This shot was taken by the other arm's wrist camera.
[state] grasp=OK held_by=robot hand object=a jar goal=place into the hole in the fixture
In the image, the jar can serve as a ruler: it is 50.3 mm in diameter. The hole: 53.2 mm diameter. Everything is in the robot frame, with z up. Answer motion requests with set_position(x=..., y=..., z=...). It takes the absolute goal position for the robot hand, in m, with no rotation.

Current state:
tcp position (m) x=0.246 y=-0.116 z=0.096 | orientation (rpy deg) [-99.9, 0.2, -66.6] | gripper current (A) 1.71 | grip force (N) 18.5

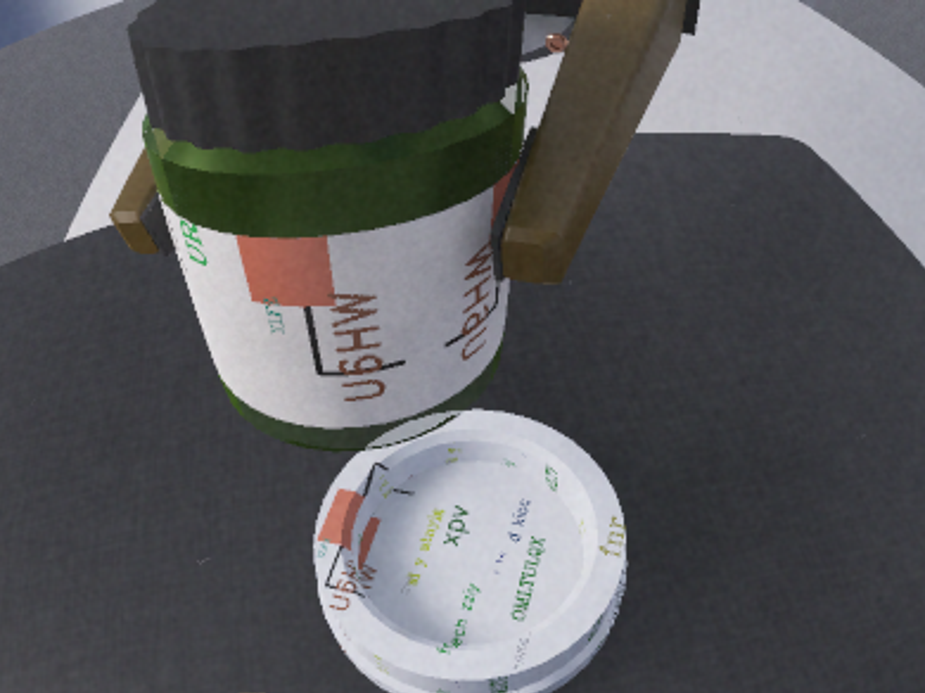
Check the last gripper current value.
1.71 A
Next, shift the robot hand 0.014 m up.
set_position(x=0.246, y=-0.116, z=0.110)
